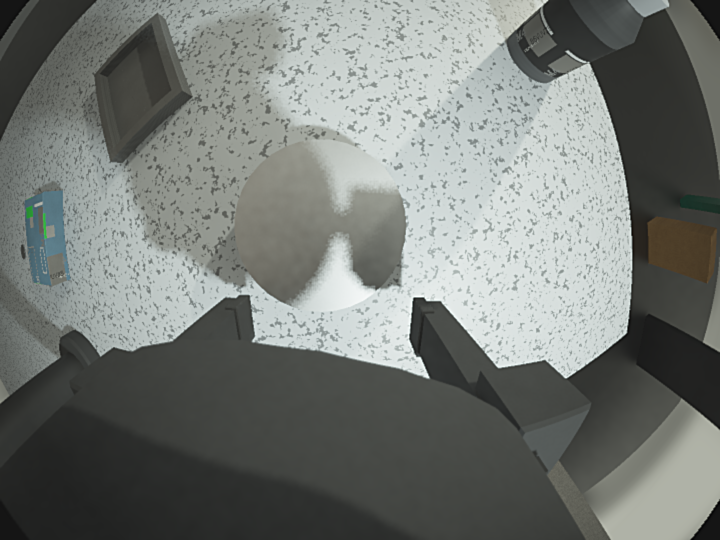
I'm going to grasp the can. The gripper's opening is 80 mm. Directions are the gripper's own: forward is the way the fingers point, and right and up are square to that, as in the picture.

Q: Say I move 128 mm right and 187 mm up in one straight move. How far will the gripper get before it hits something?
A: About 184 mm
